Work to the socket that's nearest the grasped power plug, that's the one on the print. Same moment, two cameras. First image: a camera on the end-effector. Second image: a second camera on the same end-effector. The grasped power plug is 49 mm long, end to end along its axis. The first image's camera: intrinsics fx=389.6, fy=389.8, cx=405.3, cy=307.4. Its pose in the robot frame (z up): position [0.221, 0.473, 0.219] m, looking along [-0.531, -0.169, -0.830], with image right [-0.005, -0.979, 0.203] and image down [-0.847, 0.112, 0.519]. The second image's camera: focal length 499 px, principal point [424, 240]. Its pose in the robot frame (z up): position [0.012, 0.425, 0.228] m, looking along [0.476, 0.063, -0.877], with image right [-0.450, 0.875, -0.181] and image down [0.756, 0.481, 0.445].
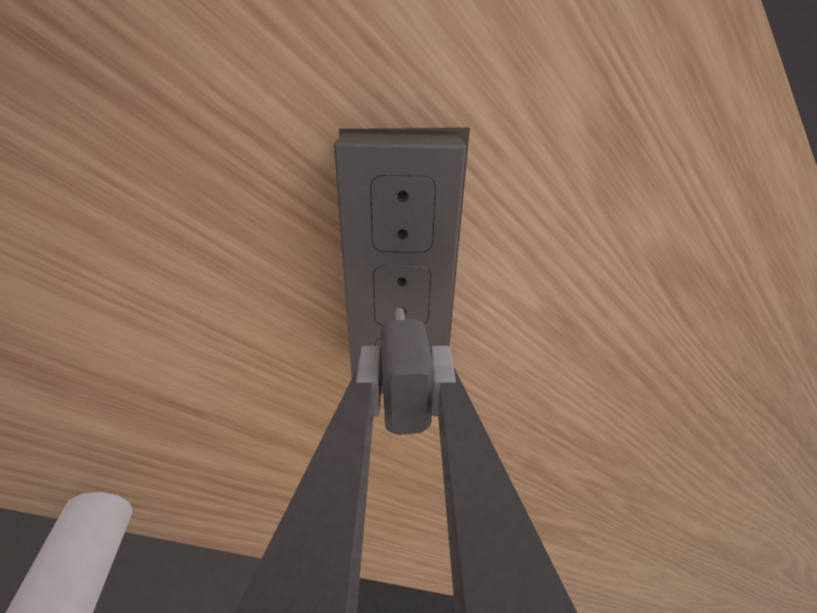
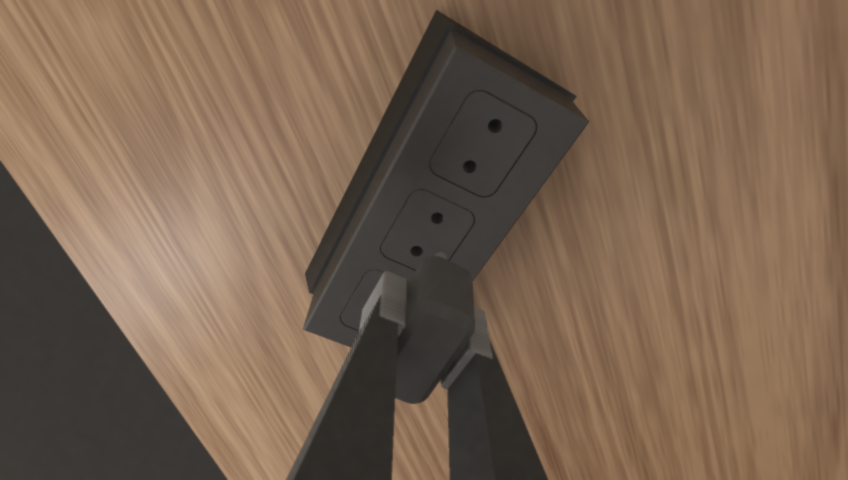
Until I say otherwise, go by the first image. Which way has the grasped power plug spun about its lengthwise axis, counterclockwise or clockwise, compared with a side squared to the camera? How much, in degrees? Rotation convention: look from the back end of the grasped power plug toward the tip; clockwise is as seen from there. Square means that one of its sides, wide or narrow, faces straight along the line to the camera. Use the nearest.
5 degrees clockwise

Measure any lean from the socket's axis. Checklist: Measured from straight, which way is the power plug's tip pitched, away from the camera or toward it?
The tip is pitched 3° toward the camera.

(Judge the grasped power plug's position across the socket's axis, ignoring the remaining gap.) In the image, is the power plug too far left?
Yes

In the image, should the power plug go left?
No
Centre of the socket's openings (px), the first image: [401, 297]
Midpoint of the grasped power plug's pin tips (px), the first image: [399, 326]
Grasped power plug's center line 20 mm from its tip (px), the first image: [402, 354]
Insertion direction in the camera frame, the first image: [0.00, -0.53, 0.85]
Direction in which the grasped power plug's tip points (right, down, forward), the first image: [-0.09, -0.58, 0.81]
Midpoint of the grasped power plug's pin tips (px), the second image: [429, 275]
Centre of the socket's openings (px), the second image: [426, 235]
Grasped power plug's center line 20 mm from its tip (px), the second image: [426, 304]
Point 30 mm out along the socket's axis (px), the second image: [426, 276]
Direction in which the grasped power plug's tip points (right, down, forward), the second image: [0.06, -0.45, 0.89]
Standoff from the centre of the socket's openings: 28.7 mm
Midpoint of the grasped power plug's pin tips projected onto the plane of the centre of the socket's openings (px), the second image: [428, 236]
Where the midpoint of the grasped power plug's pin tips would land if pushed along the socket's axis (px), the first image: [399, 297]

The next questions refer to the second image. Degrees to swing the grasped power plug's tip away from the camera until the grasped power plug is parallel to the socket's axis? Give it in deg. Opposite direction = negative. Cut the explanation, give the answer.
-5

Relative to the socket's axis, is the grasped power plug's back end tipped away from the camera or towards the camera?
Towards
